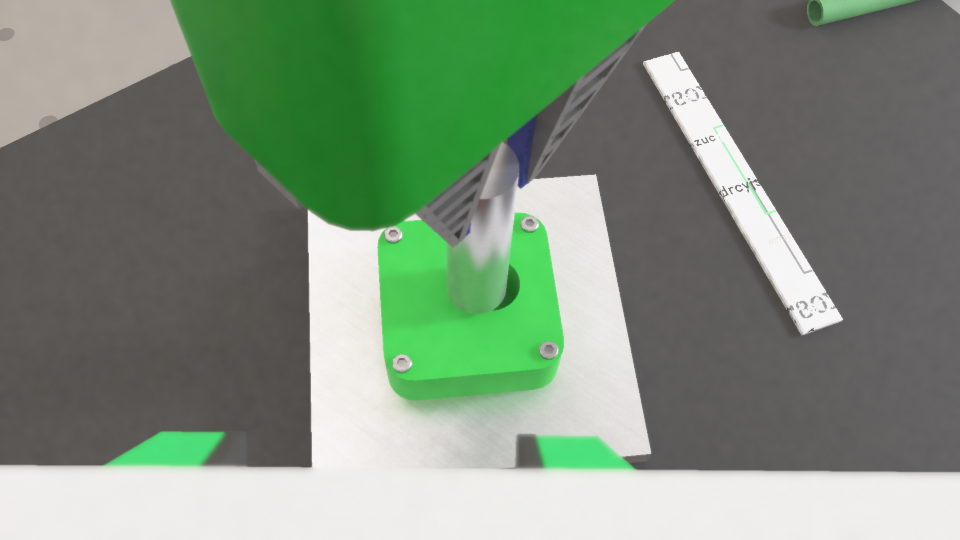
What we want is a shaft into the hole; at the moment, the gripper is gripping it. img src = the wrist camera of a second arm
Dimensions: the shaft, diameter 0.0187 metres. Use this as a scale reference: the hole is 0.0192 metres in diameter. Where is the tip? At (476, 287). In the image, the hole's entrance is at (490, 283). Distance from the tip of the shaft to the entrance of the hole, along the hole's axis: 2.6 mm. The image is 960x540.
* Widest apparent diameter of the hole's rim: 60 px
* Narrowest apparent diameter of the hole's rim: 53 px
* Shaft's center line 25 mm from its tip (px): (478, 248)
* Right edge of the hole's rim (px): (520, 285)
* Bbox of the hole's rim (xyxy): [460, 257, 520, 310]
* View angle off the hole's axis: 27.0 degrees
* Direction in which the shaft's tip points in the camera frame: [-0.03, 0.46, 0.89]
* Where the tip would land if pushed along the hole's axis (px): (476, 290)
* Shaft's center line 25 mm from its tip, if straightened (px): (478, 248)
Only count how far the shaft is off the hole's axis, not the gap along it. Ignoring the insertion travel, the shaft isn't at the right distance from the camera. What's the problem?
It's too close to the camera.
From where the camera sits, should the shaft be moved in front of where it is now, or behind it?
behind
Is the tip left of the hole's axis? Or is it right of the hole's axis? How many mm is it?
4 mm left
